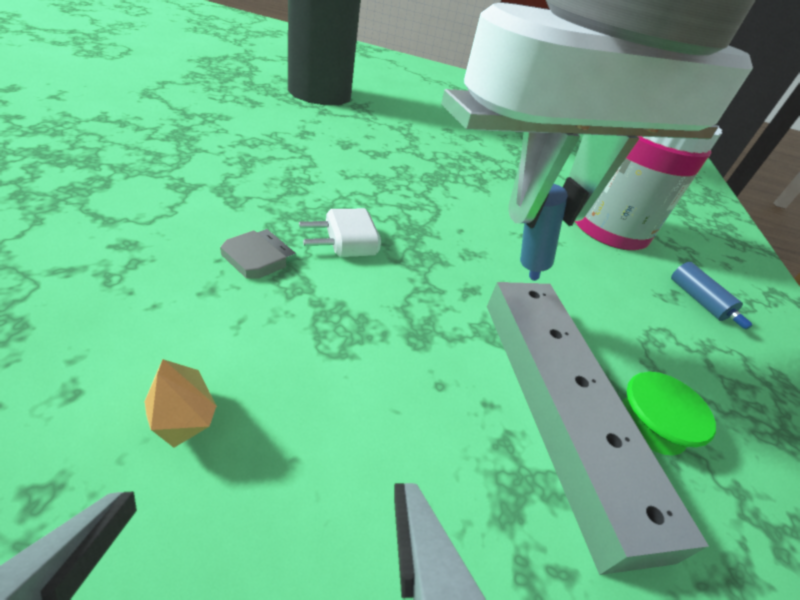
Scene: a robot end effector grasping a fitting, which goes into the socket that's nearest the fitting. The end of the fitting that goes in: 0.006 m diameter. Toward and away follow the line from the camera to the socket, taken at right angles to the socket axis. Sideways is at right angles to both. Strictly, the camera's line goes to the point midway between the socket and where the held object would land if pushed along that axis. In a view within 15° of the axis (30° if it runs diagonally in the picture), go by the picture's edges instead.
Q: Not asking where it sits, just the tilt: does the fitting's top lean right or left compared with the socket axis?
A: Left
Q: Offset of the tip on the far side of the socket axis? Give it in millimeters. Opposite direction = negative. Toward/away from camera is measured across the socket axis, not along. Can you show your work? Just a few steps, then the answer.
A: Tip at [534, 277], socket at [534, 294]
Gap along the axis ≈ 9.9 mm
Pushed straight in, it lands at [527, 291]
Its miss has a component of 0.4 px farther from the camera
Scale that way ≈ 1.03 px/mm
Offset = 0.4 / 1.03 = 0.4 mm
Answer: 0.4
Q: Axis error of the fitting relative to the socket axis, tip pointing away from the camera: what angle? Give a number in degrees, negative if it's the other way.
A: 16
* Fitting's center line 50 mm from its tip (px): [545, 205]
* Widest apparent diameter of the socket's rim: 12 px
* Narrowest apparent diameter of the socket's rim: 7 px
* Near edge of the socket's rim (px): [532, 297]
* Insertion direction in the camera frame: [-0.17, 0.73, 0.66]
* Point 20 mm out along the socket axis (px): [548, 266]
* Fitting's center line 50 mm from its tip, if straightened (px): [573, 197]
